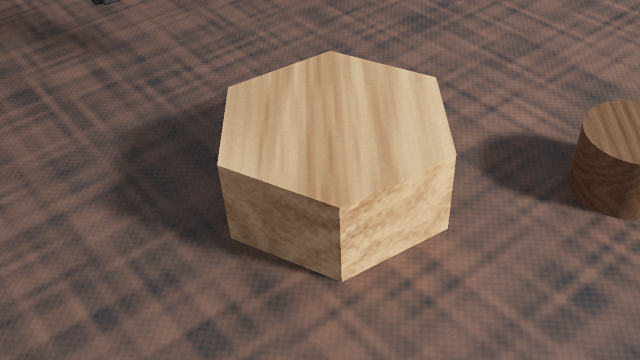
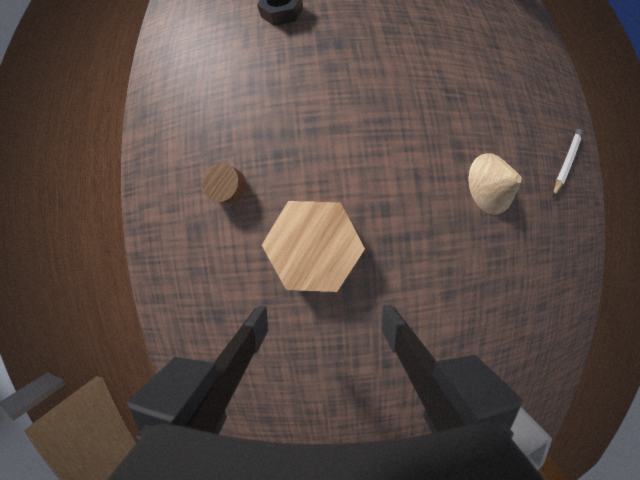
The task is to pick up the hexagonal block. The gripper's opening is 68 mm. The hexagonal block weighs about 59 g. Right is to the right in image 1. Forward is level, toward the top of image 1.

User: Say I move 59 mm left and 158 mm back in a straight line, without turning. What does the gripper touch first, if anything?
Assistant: Nothing
